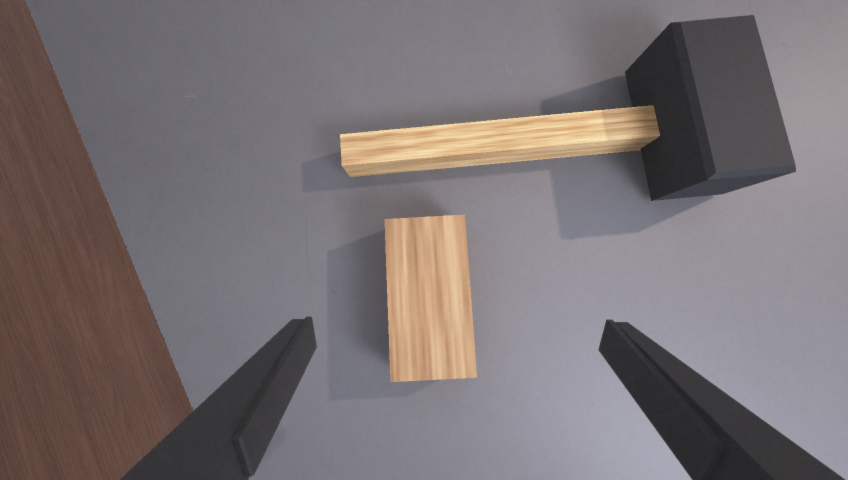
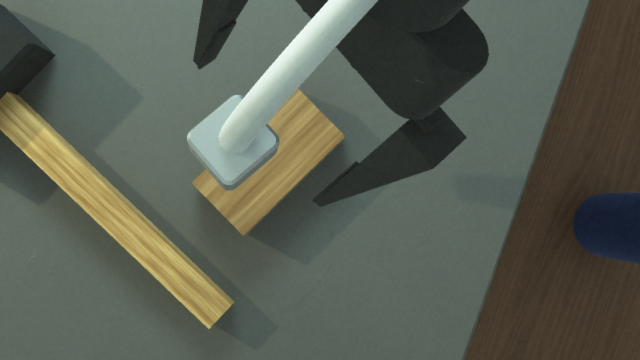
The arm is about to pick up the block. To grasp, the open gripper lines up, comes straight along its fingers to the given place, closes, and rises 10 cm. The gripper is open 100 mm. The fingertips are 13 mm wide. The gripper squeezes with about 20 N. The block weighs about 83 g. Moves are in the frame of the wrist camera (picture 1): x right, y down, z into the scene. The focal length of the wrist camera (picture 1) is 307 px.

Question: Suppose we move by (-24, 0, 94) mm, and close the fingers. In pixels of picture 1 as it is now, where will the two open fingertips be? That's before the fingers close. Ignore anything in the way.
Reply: (328, 288) and (480, 289)

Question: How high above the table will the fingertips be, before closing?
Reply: 11 mm

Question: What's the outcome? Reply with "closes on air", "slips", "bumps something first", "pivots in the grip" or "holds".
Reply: holds

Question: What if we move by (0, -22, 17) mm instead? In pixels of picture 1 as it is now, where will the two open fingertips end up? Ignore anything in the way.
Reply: (329, 264) and (576, 266)

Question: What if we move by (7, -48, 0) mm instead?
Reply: (334, 194) and (621, 195)

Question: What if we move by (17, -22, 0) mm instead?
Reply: (363, 269) and (650, 271)
